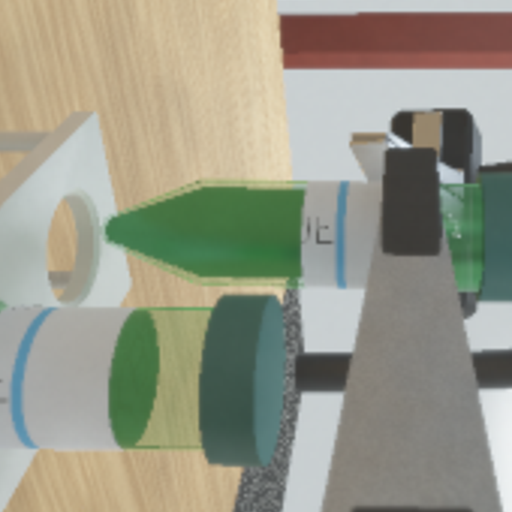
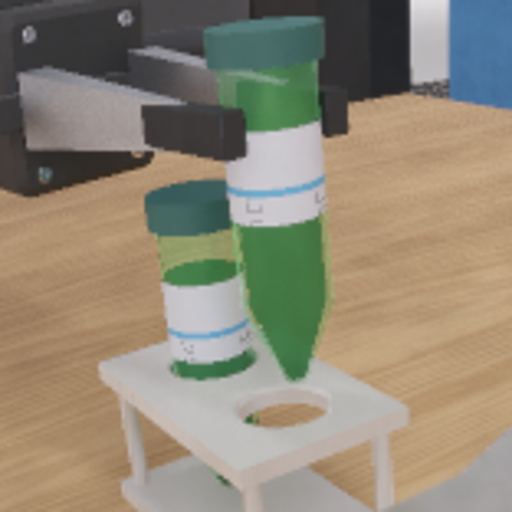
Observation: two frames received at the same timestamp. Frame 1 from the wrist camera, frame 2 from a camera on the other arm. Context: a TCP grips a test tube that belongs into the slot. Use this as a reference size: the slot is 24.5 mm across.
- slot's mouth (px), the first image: (75,248)
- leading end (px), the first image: (106,229)
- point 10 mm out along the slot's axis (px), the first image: (119,248)
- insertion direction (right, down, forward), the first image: [-1.00, 0.00, 0.03]
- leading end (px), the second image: (296,378)
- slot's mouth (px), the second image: (283,404)
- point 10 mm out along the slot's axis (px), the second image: (280,370)
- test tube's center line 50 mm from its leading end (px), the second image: (277,195)
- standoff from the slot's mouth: 0.0071 m
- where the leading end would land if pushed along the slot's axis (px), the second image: (299,402)
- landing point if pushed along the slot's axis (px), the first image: (75,229)
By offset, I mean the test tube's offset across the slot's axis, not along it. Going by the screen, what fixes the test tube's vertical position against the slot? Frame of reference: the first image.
Bring it lower
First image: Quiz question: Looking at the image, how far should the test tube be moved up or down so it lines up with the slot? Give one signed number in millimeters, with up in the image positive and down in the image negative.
-4.1 mm
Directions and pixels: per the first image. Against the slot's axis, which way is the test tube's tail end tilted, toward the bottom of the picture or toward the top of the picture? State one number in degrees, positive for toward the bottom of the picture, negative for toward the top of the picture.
1
